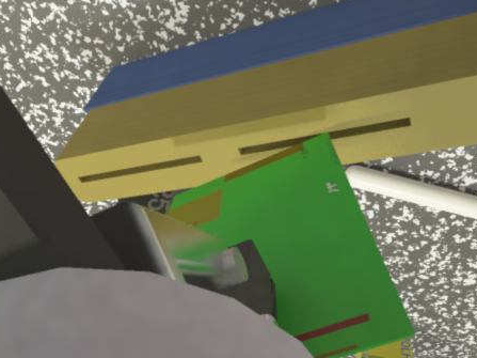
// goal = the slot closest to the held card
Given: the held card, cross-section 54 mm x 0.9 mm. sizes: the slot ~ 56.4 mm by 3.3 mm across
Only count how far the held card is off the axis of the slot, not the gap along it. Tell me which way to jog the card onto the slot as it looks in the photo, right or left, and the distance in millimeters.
Right, 20.8 millimeters
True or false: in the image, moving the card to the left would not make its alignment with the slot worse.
False
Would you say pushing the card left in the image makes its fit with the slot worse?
Yes
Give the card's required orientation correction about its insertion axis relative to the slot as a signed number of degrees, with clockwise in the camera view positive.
6°
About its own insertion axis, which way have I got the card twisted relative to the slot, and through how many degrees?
Counterclockwise, through 6 degrees.
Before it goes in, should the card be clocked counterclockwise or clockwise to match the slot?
clockwise
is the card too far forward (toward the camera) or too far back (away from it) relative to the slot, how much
too far back, 5.8 mm
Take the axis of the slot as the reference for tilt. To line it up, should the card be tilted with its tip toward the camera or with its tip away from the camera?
Tilt it 20° with its tip toward the camera.
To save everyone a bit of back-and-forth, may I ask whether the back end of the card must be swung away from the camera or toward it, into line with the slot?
Away
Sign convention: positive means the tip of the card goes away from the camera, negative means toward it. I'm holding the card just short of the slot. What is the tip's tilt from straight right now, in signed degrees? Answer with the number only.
20
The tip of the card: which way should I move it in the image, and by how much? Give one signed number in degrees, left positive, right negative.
-7°
